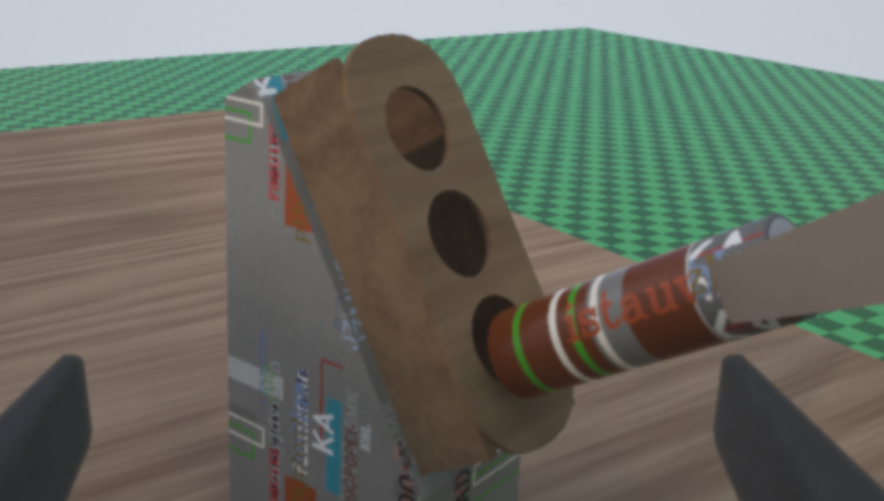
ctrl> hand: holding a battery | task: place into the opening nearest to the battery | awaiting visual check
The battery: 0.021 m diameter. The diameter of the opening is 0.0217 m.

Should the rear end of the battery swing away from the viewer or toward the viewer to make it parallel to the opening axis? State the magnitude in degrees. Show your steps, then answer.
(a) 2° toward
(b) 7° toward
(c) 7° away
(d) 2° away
If it were straight, the battery would be seen about 51° from end-on
It's seen about 53° from end-on
Its rear end leans 53 - 51 = 2° away from the viewer, so its leading end points toward the viewer
Answer: a
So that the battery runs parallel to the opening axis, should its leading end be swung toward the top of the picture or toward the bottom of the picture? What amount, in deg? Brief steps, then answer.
Leading end at (517, 354)
50 mm back along its center line: (704, 294)
If it were straight, that would be at (703, 300)
The difference has a component of 5.2 px toward the top of the picture
At about 5.04 px/mm, that's 5.2 / 5.04 = 1.0 mm
Its rear end leans asin(1.0 / 50) = 1° that way, so its leading end points toward the bottom of the picture
Answer: Up, 1°
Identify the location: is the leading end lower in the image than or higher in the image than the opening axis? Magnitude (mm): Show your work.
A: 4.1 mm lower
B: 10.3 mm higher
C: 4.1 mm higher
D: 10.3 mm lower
Leading end at (517, 354), opening at (503, 339)
Gap along the axis ≈ 2.6 mm
Pushed straight in, it lands at (508, 356)
Its miss has a component of 17.8 px toward the bottom of the picture
Scale that way ≈ 4.34 px/mm
Offset = 17.8 / 4.34 = 4.1 mm
Answer: A
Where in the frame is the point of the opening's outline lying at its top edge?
(490, 295)
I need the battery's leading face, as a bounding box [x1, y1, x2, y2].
[486, 310, 546, 399]
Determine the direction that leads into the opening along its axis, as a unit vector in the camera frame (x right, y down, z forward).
[-0.68, 0.33, 0.66]
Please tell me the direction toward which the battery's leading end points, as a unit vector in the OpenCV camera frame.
[-0.69, 0.35, 0.63]
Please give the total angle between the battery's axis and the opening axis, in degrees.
2°
